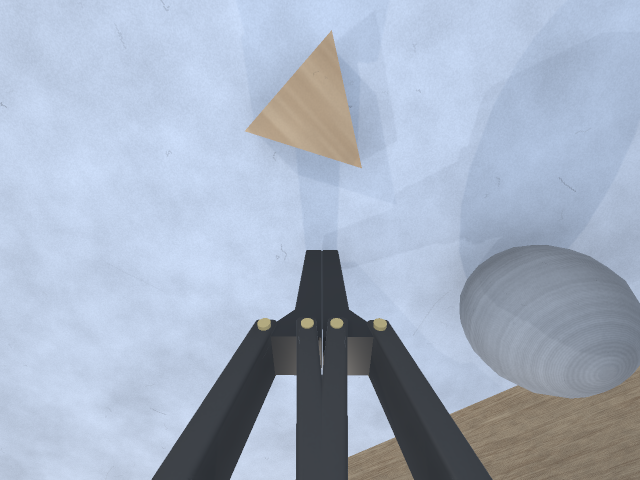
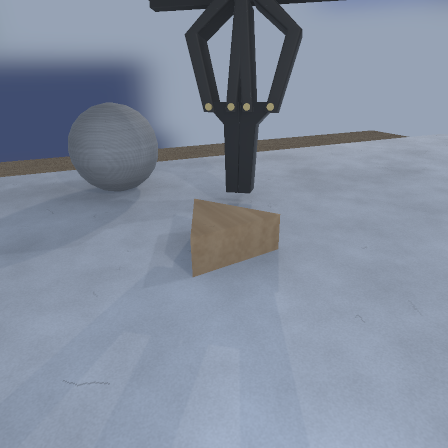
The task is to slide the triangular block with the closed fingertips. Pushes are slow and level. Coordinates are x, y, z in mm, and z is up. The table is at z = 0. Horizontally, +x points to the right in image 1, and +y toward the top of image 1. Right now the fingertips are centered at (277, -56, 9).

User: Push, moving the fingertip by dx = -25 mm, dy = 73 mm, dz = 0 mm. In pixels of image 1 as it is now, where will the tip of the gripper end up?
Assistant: (267, 122)

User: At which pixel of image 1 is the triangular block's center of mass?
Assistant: (313, 115)

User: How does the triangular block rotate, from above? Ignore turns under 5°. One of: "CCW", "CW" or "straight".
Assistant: CW
